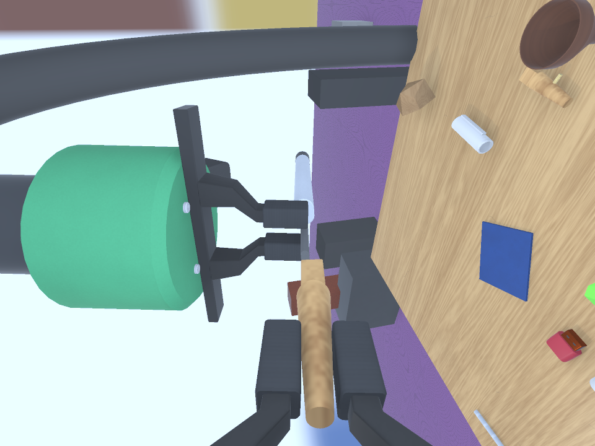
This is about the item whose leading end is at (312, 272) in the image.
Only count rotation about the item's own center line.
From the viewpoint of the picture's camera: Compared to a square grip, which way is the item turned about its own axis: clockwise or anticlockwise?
Anticlockwise
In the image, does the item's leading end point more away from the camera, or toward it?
Away
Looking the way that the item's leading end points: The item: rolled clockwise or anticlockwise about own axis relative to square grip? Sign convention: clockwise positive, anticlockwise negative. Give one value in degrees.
-4
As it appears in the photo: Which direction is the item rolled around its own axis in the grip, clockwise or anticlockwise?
Anticlockwise
